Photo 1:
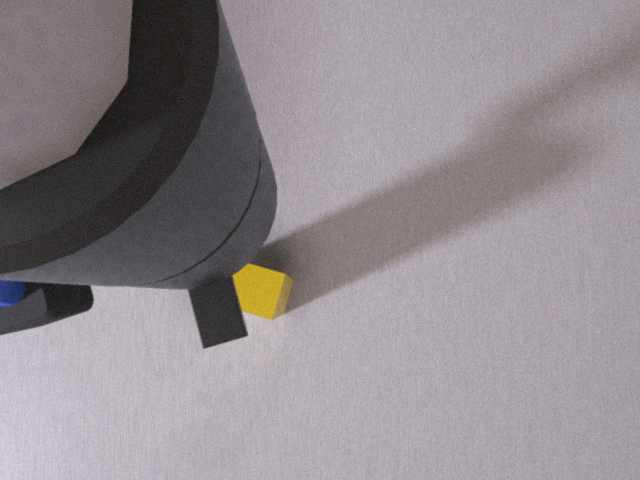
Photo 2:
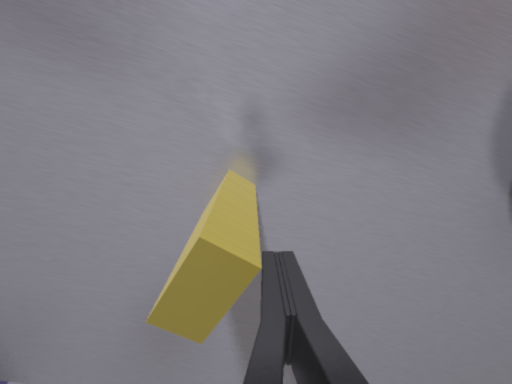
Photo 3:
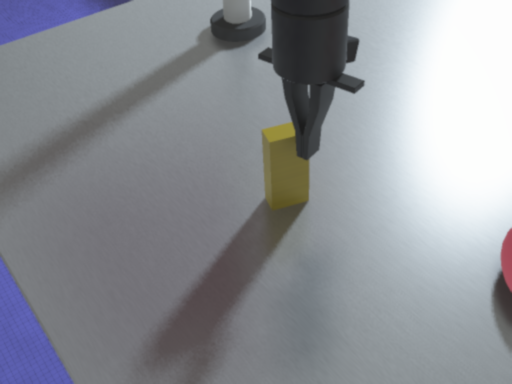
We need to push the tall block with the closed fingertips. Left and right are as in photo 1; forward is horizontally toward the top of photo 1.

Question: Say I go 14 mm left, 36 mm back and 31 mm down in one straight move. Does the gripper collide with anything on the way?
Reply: Yes
